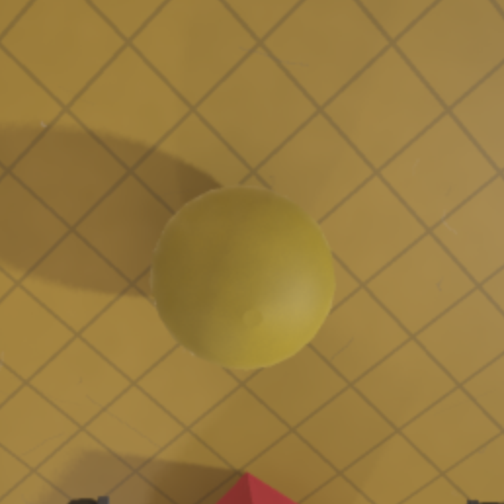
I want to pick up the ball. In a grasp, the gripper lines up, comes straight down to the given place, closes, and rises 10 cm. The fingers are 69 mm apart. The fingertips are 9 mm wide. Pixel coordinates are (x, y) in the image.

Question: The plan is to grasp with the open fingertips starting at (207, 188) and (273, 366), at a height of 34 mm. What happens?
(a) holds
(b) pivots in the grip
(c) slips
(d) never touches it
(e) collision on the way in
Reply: a
